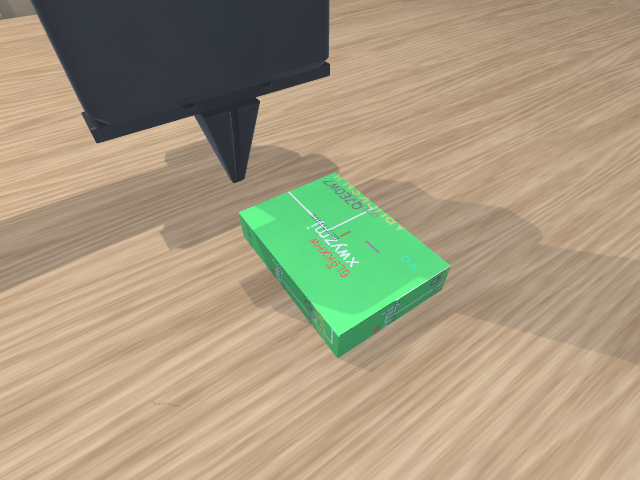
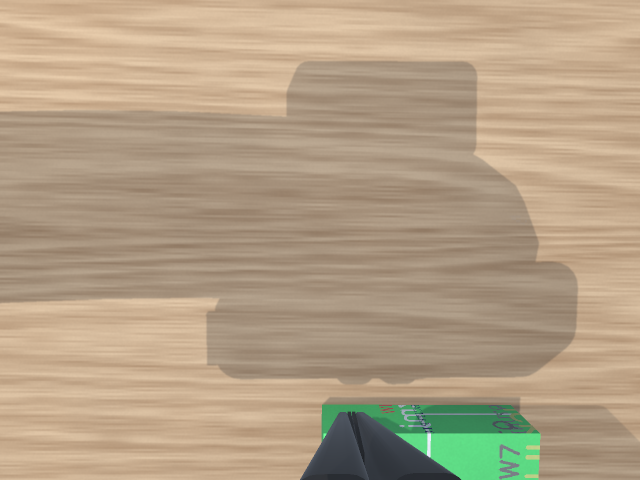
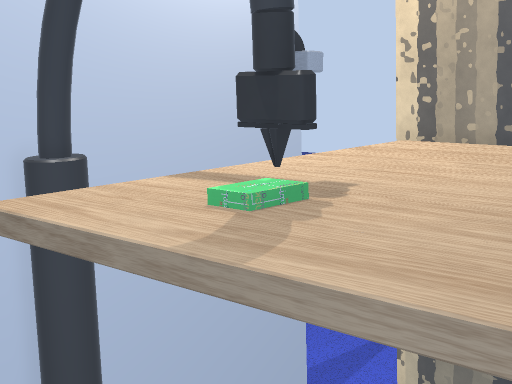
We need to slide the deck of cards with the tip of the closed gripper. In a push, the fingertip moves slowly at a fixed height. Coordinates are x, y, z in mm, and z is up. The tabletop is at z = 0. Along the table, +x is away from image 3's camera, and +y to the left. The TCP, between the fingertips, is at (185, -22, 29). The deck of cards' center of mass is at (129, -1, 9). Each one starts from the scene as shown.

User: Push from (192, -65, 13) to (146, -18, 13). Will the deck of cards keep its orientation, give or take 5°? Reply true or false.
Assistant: true

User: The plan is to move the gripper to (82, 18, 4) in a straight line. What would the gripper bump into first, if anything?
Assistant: The deck of cards

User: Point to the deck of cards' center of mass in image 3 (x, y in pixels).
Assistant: (258, 193)
